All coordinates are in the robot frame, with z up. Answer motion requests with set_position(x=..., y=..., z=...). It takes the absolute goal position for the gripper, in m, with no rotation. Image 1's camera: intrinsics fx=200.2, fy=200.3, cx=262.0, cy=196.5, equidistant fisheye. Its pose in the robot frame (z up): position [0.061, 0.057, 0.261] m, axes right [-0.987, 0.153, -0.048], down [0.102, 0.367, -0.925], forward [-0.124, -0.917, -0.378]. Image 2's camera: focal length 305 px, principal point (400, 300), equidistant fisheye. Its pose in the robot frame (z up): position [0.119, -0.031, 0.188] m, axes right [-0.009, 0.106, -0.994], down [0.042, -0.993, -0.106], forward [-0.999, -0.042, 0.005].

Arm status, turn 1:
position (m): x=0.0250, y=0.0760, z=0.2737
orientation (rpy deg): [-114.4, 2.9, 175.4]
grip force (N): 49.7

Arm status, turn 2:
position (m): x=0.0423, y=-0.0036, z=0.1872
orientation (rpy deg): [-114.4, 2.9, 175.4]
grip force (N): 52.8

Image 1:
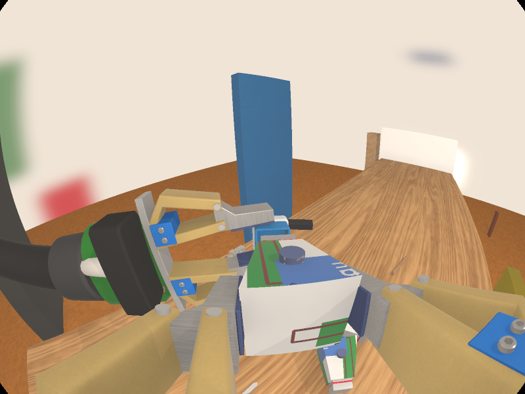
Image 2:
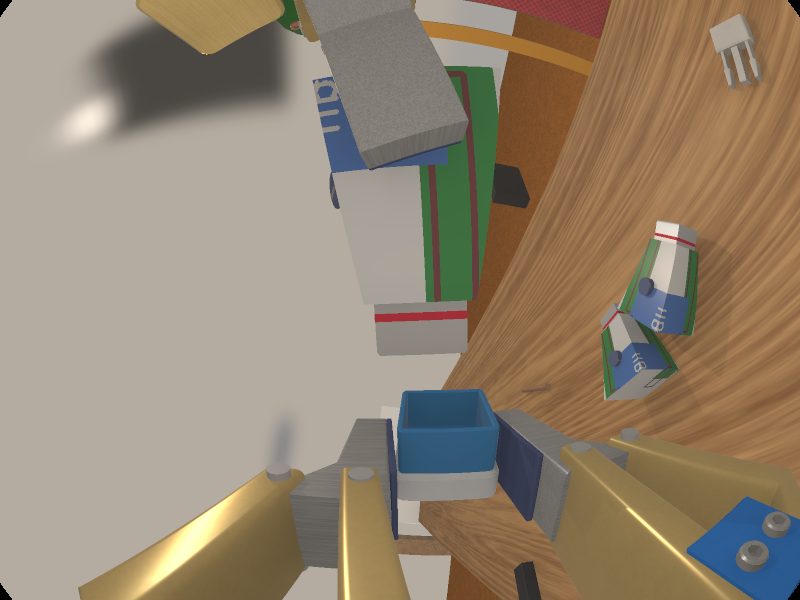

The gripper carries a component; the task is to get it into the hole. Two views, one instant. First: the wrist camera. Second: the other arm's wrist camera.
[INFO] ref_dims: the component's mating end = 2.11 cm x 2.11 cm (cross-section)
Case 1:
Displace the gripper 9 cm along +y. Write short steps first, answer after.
Now at x=0.0423, y=-0.0036, z=0.1872
Move by x=0.0000, y=0.0900, z=0.0000
x: 0.0423 + 0.0000 = 0.0423
y: -0.0036 + 0.0900 = 0.0864
z: 0.1872 + 0.0000 = 0.1872
Final answer: set_position(x=0.0423, y=0.0864, z=0.1872)
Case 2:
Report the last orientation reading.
[-114.4, 2.9, 175.4]
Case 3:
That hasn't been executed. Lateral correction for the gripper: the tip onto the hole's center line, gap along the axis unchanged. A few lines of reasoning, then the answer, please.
Now at x=0.0423, y=-0.0036, z=0.1872
Move by x=0.0008, y=0.0008, z=-0.0065
x: 0.0423 + 0.0008 = 0.0431
y: -0.0036 + 0.0008 = -0.0028
z: 0.1872 - 0.0065 = 0.1807
Final answer: set_position(x=0.0431, y=-0.0028, z=0.1807)
